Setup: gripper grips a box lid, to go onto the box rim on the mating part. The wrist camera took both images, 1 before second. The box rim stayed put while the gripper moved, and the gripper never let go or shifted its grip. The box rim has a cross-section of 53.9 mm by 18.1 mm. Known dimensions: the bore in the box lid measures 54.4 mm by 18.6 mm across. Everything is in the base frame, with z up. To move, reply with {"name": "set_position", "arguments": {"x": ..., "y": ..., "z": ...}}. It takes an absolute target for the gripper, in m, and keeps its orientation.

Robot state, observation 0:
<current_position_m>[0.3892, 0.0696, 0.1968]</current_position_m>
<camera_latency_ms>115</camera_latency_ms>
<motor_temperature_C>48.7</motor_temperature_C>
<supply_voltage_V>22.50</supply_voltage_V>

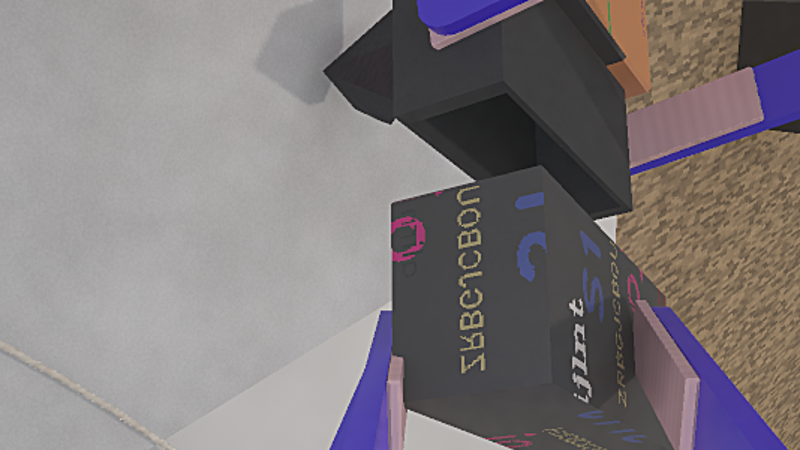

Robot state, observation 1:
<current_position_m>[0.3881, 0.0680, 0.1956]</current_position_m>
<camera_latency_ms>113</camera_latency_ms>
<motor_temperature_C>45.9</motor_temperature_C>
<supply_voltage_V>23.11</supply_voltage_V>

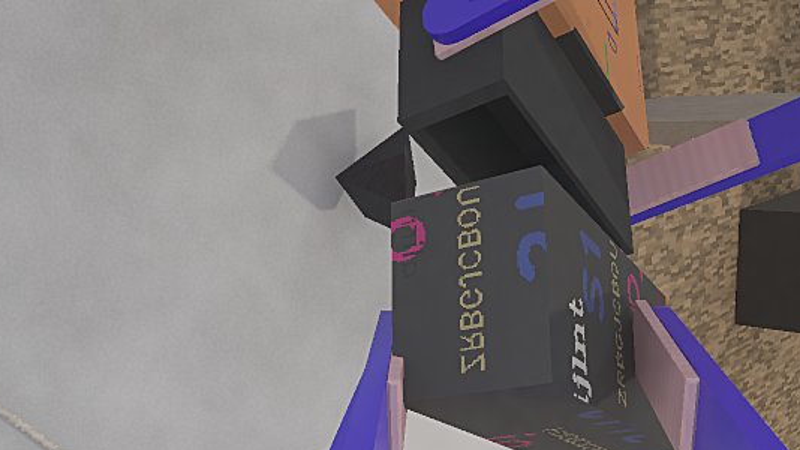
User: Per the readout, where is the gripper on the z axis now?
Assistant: 0.1956 m

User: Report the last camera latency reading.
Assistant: 113 ms

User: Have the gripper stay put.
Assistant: {"name": "set_position", "arguments": {"x": 0.3881, "y": 0.0680, "z": 0.1956}}
